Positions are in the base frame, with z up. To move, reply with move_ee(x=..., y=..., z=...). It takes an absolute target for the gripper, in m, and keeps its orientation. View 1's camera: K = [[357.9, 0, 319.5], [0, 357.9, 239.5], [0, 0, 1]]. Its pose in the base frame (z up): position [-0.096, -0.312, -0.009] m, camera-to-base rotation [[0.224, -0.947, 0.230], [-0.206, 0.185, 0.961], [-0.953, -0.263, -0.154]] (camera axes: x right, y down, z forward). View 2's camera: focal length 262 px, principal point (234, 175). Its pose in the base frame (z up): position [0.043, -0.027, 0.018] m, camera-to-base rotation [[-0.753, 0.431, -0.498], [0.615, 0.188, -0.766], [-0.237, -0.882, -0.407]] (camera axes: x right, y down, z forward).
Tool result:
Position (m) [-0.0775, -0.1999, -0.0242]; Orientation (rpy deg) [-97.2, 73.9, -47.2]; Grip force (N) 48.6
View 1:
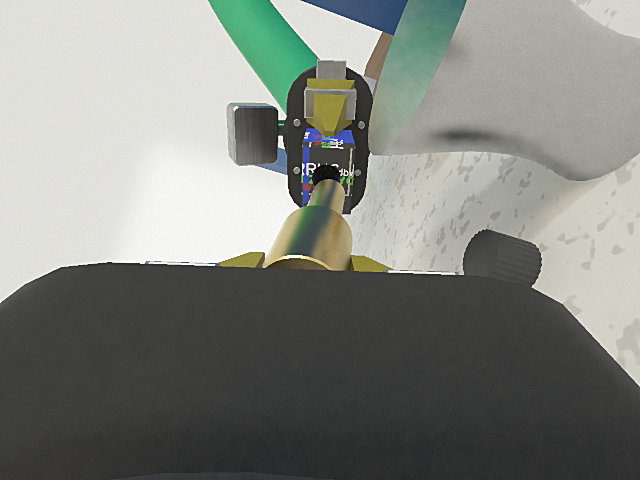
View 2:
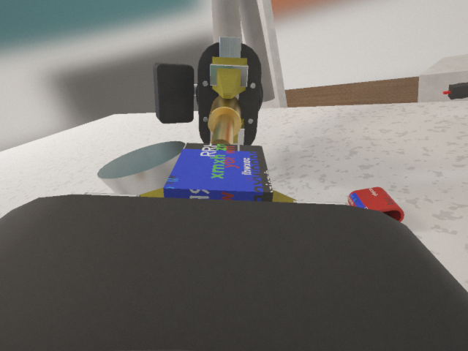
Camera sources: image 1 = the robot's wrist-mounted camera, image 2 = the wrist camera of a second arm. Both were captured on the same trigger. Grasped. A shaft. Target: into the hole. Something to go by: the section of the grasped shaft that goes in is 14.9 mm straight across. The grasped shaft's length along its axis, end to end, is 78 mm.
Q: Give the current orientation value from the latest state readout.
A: [-97.2, 73.9, -47.2]

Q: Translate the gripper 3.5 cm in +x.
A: move_ee(x=-0.0425, y=-0.1999, z=-0.0242)

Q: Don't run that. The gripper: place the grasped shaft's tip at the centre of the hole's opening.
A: move_ee(x=-0.0608, y=-0.1779, z=-0.0242)
